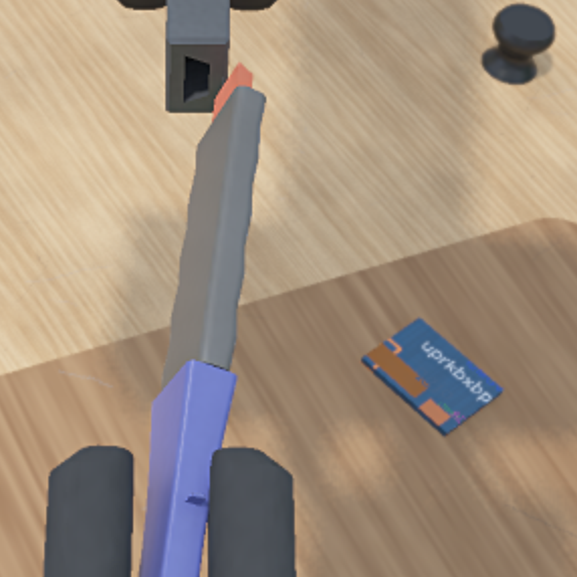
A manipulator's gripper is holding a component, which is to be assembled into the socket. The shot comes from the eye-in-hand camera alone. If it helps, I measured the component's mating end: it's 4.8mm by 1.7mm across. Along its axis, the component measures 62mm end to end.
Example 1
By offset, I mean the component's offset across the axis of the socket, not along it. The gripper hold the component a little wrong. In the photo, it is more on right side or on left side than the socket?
Right side
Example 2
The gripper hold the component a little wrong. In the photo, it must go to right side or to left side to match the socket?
Left side
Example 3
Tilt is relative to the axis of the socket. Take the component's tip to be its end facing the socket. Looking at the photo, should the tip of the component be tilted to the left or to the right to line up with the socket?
To the left.
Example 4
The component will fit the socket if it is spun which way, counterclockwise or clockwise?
counterclockwise
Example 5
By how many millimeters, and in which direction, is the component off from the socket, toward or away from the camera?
1 mm toward the camera
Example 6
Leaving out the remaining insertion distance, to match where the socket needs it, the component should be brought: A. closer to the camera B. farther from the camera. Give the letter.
B
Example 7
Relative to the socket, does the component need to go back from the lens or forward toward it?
Back from the lens, 1 mm.
